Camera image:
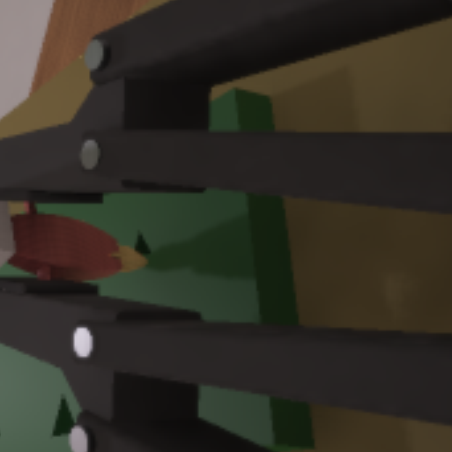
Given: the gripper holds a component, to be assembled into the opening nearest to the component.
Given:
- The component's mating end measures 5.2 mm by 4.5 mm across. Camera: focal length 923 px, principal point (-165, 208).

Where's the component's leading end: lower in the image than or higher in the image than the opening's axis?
lower
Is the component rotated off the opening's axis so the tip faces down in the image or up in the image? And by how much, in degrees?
0°
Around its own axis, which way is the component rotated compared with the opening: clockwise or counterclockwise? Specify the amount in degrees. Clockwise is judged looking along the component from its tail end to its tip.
Can't tell exactly from this view: probably between 11° clockwise and 28° counterclockwise. A closer look or another angle would help.
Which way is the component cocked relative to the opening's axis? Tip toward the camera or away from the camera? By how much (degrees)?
0°
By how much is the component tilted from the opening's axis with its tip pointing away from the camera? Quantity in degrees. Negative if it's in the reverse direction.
0
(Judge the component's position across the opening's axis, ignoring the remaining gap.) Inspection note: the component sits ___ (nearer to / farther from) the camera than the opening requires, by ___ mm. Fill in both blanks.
Nearer to, 2 mm
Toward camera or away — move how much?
2 mm away from the camera.
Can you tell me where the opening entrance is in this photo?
(140, 248)
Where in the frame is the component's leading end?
(144, 262)
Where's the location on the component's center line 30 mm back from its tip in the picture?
(13, 239)
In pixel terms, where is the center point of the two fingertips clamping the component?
(9, 238)
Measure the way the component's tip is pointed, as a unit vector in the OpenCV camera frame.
[0.94, 0.16, 0.30]
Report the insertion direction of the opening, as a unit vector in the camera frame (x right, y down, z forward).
[0.94, 0.16, 0.30]
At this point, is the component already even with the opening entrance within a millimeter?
yes
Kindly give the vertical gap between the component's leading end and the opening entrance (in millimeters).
0 mm
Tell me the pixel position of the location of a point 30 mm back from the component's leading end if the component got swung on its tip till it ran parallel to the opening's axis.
(13, 239)
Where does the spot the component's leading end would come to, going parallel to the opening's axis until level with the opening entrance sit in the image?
(145, 262)
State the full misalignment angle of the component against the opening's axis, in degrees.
0°
